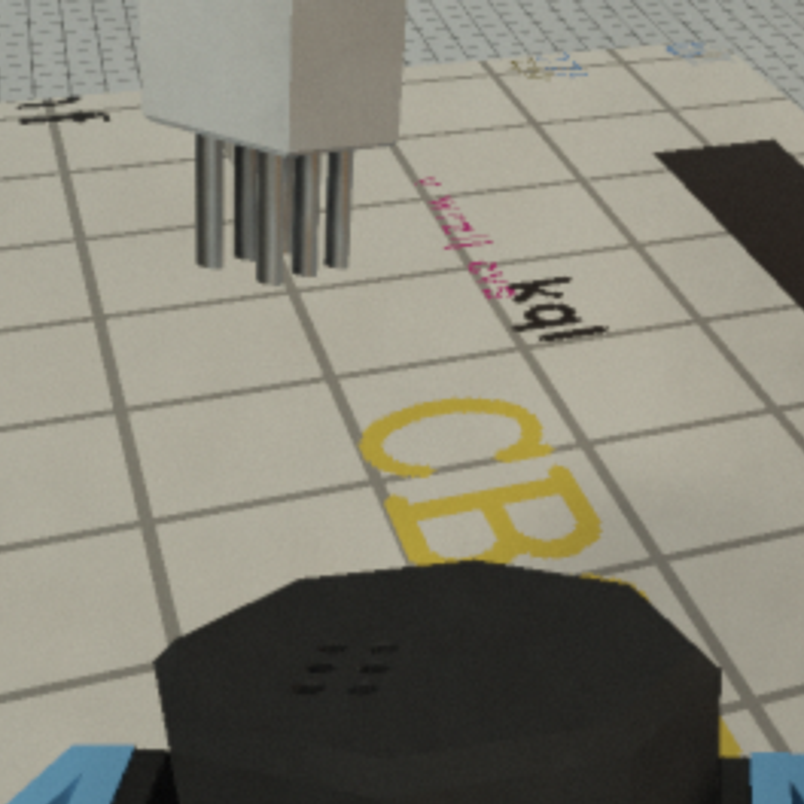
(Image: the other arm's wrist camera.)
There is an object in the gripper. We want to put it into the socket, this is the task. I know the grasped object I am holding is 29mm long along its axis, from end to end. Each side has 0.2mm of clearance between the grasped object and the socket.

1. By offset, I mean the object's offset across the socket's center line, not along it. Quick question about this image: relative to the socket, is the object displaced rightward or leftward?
It's displaced leftward.
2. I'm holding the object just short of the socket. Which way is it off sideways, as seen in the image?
Left.
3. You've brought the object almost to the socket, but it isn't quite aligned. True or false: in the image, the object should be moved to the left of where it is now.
False
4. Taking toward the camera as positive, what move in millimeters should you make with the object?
-5 mm
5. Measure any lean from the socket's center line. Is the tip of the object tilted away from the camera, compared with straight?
Yes
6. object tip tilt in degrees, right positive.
-8.7
